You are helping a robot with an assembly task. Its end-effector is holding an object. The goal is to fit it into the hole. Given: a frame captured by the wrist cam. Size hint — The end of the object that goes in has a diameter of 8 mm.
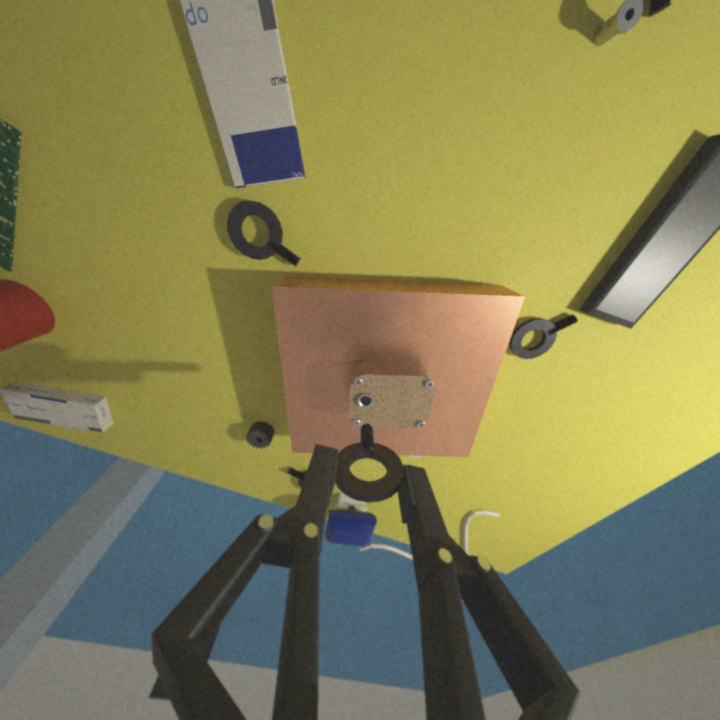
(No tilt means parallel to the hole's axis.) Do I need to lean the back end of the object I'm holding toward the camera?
No.
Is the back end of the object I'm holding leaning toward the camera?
Yes.
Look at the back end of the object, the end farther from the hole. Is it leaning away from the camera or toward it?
Toward it
